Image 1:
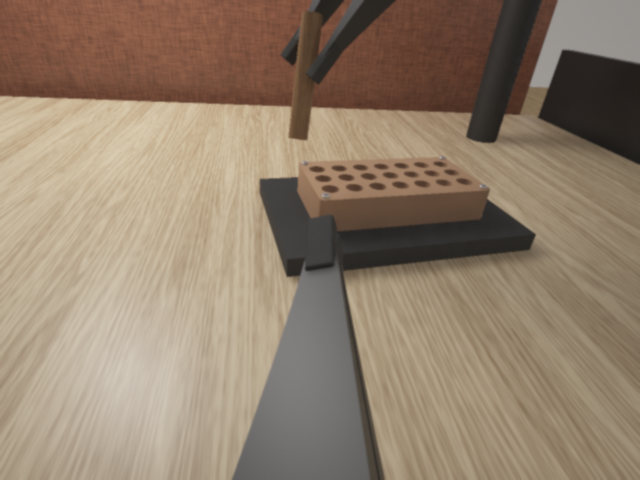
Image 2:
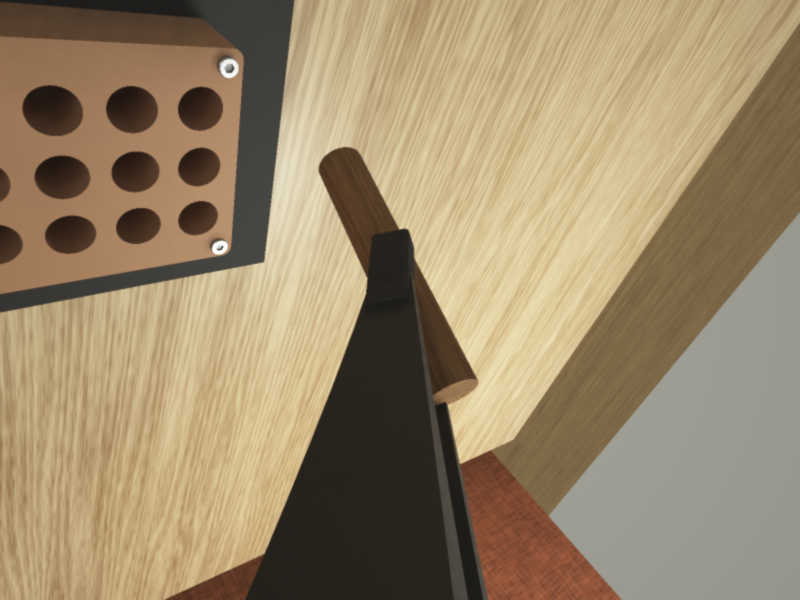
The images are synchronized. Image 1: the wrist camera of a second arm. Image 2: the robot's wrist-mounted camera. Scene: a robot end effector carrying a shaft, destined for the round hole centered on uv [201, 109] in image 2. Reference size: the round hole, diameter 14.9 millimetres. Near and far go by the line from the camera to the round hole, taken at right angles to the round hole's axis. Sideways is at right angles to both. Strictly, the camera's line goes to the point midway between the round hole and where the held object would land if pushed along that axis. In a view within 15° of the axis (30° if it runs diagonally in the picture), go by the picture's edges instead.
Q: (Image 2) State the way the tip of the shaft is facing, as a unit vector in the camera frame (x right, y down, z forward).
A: [-0.39, -0.80, 0.46]

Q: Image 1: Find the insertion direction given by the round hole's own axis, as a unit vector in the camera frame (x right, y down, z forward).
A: [-0.07, 0.84, 0.54]

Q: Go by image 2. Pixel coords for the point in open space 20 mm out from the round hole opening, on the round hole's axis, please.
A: (225, 136)

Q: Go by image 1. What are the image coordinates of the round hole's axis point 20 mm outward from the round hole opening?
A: (332, 165)

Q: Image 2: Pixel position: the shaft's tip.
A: (340, 165)

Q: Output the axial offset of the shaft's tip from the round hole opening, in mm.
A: 41.6

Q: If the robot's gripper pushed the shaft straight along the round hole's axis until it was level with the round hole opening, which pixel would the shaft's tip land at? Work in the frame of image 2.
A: (280, 109)

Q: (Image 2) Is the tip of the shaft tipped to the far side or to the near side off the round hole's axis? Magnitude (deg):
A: 3.5° to the near side

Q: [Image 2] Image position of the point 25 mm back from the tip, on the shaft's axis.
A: (368, 223)

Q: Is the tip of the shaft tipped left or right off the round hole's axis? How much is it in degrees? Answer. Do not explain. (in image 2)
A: 15.7° right

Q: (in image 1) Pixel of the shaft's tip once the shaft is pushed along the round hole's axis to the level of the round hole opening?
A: (296, 190)

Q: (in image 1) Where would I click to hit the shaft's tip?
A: (297, 139)

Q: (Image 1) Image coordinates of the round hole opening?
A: (330, 188)

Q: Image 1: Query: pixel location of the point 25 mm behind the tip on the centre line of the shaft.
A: (302, 103)

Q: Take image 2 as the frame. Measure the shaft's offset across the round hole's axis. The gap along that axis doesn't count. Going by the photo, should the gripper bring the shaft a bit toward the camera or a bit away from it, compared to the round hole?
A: A bit toward the camera, 21.2 mm.
